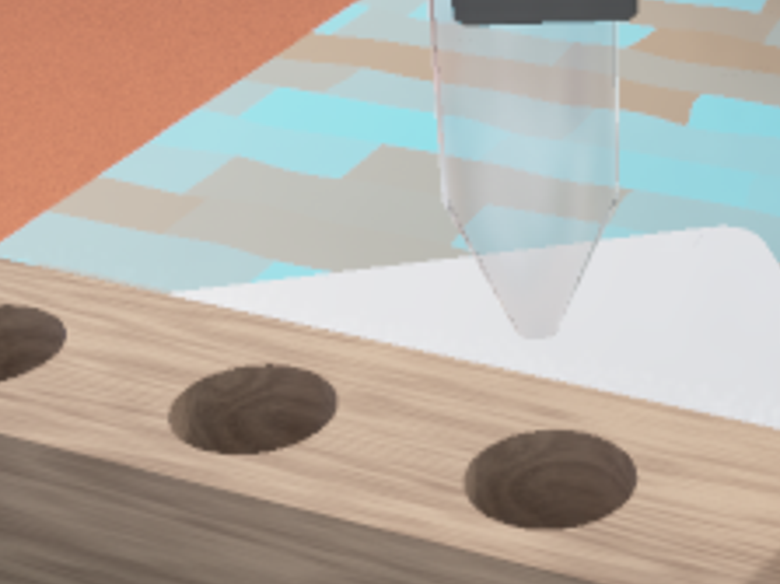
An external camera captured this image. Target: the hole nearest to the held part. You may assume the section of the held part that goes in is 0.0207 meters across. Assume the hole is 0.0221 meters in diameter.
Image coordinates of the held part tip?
(536, 328)
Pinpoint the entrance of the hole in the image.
(550, 478)
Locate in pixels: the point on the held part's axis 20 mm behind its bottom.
(530, 181)
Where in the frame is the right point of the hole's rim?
(637, 474)
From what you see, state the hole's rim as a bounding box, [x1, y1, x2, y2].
[463, 429, 637, 530]
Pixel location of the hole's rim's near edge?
(553, 530)
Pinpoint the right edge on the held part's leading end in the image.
(558, 328)
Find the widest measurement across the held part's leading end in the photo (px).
42
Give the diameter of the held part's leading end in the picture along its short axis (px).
21
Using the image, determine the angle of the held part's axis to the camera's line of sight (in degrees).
59
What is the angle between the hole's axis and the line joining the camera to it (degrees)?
55
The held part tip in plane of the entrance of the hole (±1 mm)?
no
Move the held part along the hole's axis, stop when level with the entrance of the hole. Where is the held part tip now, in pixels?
(542, 462)
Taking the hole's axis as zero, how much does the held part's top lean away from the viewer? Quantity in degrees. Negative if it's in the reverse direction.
0
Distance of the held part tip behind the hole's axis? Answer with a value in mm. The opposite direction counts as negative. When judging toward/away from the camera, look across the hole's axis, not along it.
3
